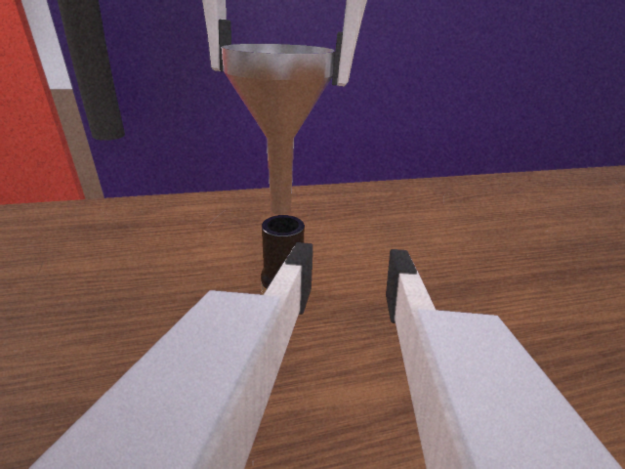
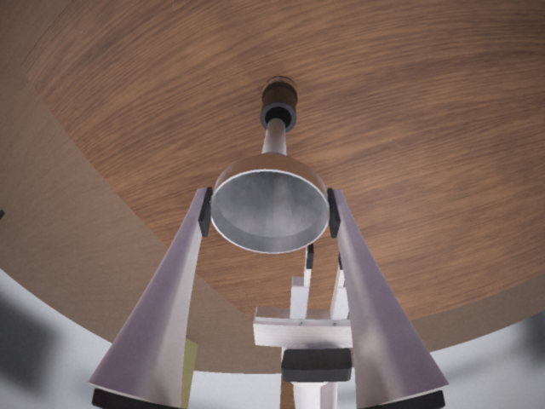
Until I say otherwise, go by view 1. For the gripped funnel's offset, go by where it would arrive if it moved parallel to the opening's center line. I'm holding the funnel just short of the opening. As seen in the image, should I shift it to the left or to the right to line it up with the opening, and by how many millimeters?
To the right, 1.1 mm
